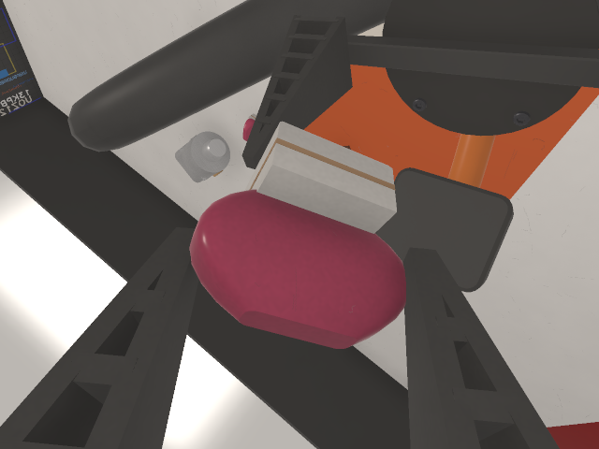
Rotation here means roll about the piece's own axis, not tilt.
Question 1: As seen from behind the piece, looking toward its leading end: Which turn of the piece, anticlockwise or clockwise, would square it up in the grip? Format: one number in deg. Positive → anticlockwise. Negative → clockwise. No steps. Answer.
22
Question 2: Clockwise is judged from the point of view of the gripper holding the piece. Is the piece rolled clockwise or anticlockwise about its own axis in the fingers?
clockwise
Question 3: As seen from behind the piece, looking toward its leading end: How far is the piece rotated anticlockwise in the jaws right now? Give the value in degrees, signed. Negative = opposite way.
-22
